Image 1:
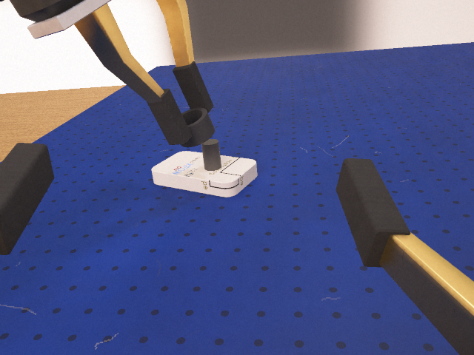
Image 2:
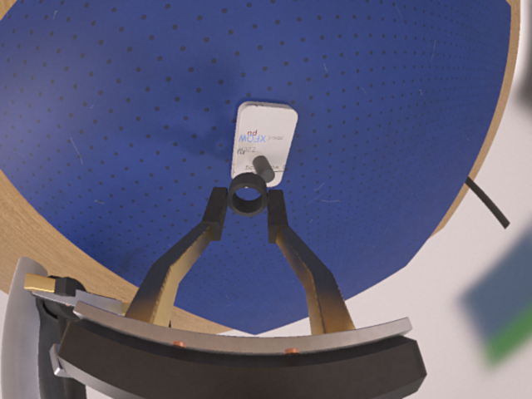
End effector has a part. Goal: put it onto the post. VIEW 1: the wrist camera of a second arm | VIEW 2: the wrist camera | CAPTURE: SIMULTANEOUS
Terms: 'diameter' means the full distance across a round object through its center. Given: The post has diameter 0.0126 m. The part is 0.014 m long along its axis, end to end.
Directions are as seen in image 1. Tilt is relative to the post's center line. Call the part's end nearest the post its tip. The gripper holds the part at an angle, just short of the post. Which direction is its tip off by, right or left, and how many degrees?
Right, 16 degrees

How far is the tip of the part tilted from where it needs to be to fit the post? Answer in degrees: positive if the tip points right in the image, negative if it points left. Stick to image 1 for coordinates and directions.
+16°

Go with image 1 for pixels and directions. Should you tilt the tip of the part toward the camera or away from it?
toward

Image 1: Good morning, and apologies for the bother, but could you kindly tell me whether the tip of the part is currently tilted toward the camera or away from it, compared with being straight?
Away

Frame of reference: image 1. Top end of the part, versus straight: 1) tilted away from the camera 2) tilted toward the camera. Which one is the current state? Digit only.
2

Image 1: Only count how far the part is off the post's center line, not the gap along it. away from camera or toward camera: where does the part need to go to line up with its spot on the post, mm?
away from camera, 14.2 mm

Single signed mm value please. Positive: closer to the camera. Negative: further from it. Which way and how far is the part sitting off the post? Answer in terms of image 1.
14.2

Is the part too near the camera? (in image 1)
Yes

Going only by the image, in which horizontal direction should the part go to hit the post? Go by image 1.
Rightward
